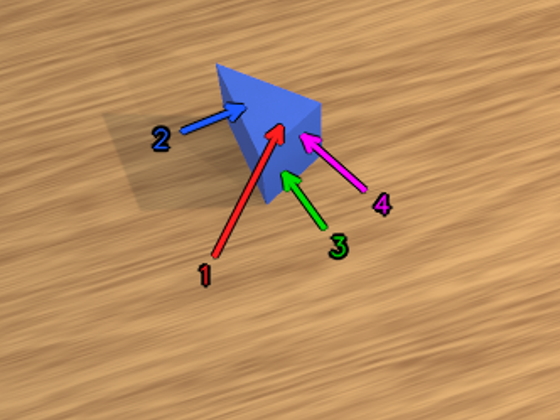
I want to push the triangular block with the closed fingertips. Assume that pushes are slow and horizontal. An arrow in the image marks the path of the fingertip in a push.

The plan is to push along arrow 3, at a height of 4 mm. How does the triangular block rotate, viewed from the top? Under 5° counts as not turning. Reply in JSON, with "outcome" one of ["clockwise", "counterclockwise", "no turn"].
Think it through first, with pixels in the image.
The push goes from (323, 227) to (284, 174).
In the image, it goes mostly up.
The center of mass is at (268, 133). Projected to the push's height, it's at (270, 153).
The push's line passes through the center of mass.
Pushing up, through the center of mass, slides it with almost no turn.
Answer: {"outcome": "no turn"}
